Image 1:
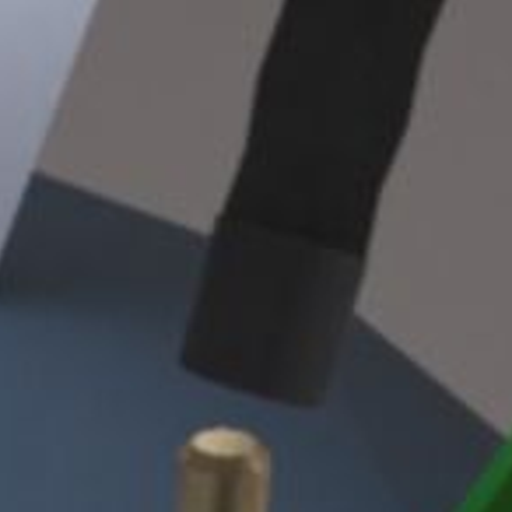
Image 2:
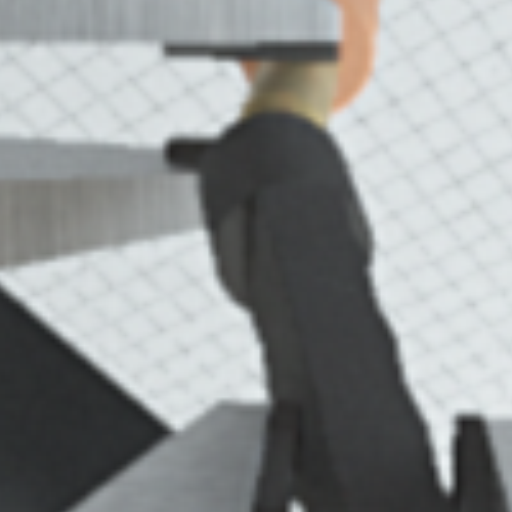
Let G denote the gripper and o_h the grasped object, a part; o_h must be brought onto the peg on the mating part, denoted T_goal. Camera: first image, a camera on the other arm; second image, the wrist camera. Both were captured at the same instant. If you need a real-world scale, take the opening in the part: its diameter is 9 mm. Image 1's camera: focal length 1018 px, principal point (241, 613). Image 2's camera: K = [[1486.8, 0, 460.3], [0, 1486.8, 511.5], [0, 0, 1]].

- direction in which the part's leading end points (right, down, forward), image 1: [-0.28, 0.91, 0.32]
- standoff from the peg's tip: 5.5 mm
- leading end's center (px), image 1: (250, 385)
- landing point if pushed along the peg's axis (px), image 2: (277, 162)

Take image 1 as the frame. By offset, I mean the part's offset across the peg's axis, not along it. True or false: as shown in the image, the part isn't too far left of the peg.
True

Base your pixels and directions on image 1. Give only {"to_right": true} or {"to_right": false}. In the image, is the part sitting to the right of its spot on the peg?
{"to_right": true}

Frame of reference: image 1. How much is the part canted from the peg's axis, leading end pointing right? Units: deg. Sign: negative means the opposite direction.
-13

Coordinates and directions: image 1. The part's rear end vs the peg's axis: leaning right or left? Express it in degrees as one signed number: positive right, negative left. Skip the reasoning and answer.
13
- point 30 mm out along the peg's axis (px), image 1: (244, 71)

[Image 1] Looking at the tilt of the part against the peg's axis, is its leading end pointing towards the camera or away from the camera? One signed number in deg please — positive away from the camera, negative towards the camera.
-13

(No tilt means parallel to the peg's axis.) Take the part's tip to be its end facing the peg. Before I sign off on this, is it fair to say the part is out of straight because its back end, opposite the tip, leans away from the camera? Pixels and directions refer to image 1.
Yes
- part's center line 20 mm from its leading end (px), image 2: (309, 303)
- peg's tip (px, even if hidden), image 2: (278, 141)
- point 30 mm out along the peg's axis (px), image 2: (247, 243)
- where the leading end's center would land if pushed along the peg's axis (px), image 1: (246, 443)
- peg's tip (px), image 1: (225, 442)
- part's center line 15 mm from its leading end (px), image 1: (300, 210)
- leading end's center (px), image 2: (272, 179)
